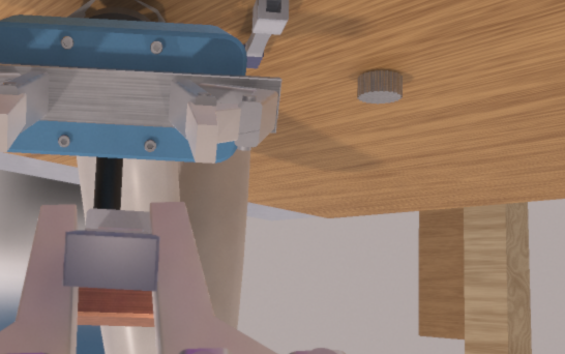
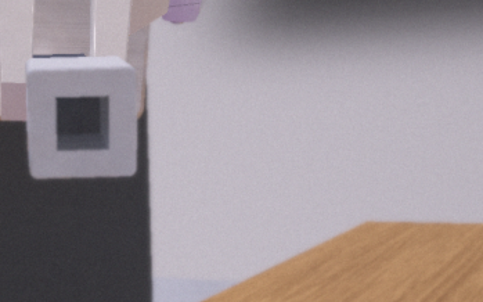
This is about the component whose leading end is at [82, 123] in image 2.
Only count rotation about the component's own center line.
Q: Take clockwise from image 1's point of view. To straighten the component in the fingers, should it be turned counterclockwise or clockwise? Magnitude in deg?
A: counterclockwise, 4.6 deg
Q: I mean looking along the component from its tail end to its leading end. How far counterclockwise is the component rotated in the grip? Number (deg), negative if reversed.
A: -4.6
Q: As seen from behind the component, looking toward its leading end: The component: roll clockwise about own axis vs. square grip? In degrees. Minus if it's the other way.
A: 4.6
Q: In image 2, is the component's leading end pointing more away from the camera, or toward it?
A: toward
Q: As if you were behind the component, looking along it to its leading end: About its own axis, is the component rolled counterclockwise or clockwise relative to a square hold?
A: clockwise
